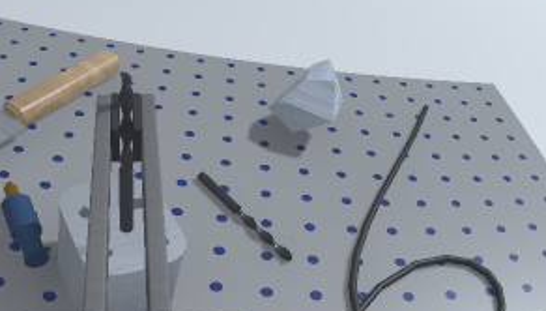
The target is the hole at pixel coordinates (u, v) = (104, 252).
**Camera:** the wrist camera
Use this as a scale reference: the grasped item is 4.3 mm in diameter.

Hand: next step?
Swing the grasped item's back end 5° right and 2° away from the camera, pivoting on its lower end. Shift the grasped item 6 mm left and 5 mm towards the camera. Then slide it straight in.

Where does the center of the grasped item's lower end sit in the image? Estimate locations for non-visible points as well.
(126, 228)

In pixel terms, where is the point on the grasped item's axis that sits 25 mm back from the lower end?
(126, 173)

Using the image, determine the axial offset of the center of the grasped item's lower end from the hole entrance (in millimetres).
7

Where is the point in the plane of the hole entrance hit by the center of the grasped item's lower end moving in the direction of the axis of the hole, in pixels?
(124, 243)

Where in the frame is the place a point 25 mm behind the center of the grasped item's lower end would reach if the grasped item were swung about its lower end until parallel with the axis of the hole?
(134, 171)
